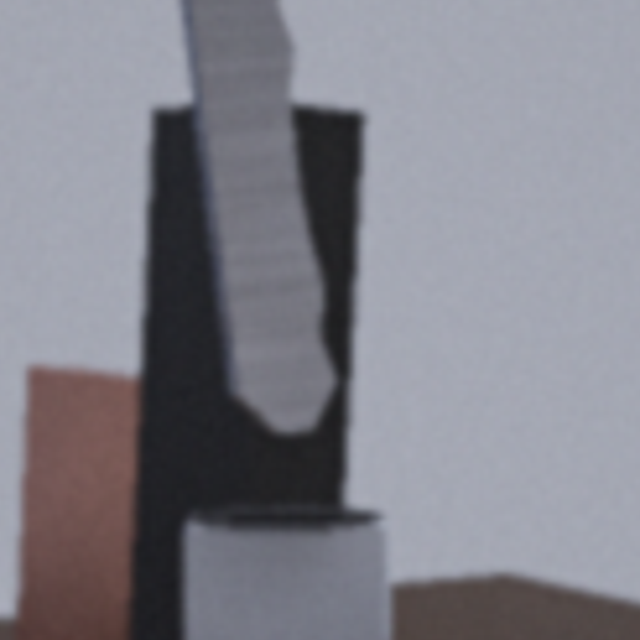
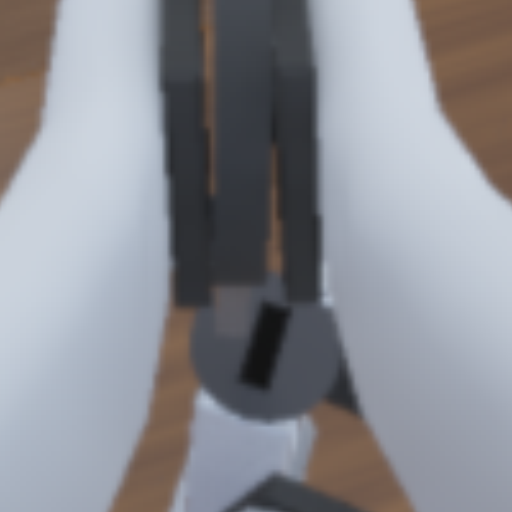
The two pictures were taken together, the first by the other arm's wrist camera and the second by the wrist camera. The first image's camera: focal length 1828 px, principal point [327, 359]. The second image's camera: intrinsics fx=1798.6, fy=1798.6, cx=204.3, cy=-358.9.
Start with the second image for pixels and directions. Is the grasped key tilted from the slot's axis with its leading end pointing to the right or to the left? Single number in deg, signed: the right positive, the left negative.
1
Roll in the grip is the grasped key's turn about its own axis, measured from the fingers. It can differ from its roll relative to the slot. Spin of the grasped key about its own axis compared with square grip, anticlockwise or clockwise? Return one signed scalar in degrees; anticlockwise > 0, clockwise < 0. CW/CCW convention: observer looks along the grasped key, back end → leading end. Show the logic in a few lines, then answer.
Across its leading end, its midline runs from [215, 301] to [246, 301]
Square in the fingers, that would run from [215, 302] to [246, 301]
So it's rolled about 2° clockwise
=> -2
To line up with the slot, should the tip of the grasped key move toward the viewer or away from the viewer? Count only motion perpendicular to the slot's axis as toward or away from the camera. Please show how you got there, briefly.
The second image: leading end at [230, 301], slot at [265, 345]
The first image: leading end at [291, 430], slot at [286, 518]
Let g be the gap along the axis, d the offset away from the second image's camera, and s the offset to the right in the second image
s ≈ -3.5 mm
In the second image it looks 2.9 mm out along the axis: 0.37 g + 0.93 d + 0.03 s = 2.9
In the first image it looks 6.2 mm out along the axis: 0.99 g + 0.02 d - 0.12 s = 6.2
Solving: g = 5.8 mm, d = 0.9 mm
=> Toward
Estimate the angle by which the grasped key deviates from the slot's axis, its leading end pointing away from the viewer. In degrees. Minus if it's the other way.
7
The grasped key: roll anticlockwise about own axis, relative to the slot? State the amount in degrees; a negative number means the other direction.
17
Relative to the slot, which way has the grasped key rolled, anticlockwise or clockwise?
Anticlockwise
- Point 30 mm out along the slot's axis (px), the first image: [282, 77]
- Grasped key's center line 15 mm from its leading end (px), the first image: [264, 217]
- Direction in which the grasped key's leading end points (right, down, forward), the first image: [0.13, 0.99, 0.04]
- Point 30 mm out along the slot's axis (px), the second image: [291, 191]
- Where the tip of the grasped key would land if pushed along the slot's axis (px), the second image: [227, 328]
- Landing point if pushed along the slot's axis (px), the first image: [292, 511]
